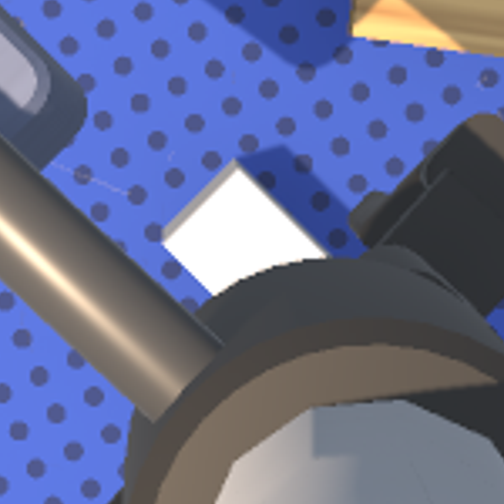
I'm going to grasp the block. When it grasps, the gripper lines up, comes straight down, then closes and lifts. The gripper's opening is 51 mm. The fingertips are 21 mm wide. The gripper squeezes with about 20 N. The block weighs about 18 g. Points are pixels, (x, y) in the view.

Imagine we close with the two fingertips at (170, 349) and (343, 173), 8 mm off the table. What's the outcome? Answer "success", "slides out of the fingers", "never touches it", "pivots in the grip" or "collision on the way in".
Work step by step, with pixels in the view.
Way in: clear.
The fingers overlap it by 20 mm from their tips.
Width at the pads: 20 mm
Once gripped, the pads press on it head-on.
Weight: about 18 g
Center of mass: (258, 259), 1 mm horizontally from the middle of where it's gripped
The pads can hold that.
Answer: success
